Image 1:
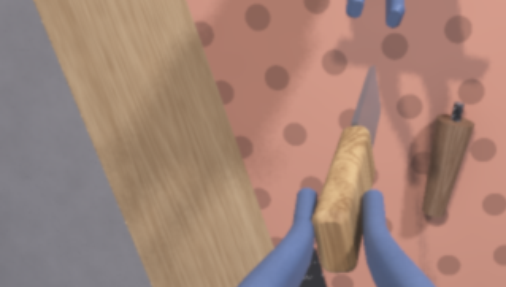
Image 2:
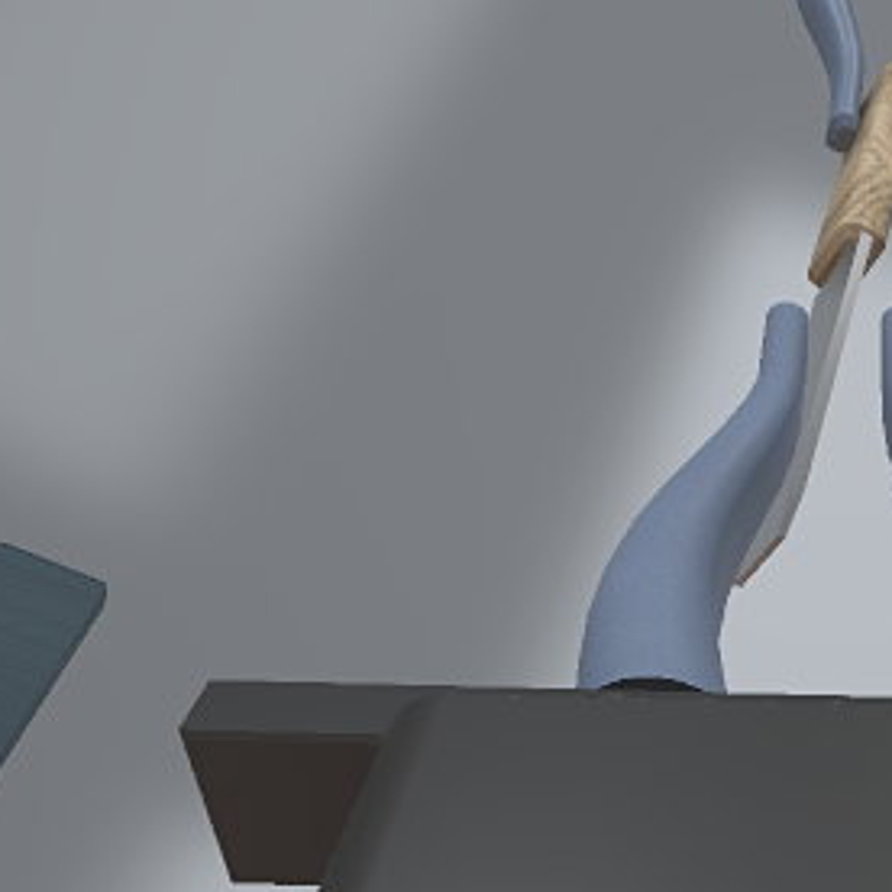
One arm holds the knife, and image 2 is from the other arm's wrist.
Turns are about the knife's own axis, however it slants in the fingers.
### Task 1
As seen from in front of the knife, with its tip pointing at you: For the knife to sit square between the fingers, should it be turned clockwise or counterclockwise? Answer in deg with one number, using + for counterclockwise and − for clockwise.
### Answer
11
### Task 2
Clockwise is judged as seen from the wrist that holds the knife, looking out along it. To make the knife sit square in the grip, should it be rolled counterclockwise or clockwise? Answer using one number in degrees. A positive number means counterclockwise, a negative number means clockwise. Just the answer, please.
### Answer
-11
